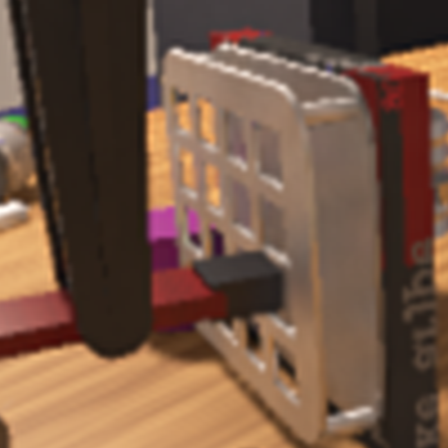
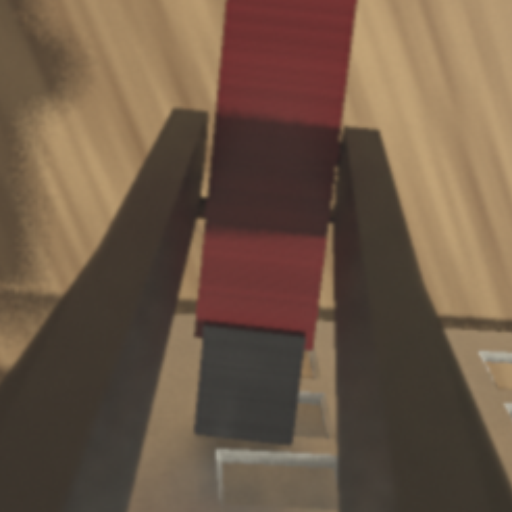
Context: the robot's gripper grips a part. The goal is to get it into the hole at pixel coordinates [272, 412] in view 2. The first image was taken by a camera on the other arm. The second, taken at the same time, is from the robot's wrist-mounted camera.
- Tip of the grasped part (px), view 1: [274, 279]
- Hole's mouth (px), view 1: [277, 300]
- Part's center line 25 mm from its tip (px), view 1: [169, 297]
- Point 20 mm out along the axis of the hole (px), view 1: [197, 317]
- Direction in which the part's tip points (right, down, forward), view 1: [0.91, -0.21, 0.36]
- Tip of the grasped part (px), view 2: [244, 423]
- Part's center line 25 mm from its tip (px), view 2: [261, 269]
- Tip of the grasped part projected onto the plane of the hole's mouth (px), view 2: [243, 436]
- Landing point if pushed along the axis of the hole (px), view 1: [283, 277]

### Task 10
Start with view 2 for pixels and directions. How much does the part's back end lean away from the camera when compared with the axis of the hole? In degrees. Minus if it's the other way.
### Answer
-1

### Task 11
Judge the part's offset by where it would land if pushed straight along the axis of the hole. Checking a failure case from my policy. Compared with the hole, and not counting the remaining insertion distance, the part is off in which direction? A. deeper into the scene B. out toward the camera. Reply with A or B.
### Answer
B

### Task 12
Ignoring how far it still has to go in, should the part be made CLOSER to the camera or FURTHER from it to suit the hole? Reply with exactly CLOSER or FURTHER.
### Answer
FURTHER

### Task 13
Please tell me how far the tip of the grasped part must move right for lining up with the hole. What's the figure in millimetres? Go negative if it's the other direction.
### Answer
4.0

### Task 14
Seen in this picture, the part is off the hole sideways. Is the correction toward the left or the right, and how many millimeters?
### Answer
Toward the right, 4.0 mm

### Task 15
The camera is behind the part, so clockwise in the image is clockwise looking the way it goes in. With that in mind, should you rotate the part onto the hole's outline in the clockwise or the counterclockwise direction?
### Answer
Rotate it in the counterclockwise direction.

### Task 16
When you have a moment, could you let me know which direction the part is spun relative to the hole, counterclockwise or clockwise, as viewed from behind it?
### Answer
Clockwise
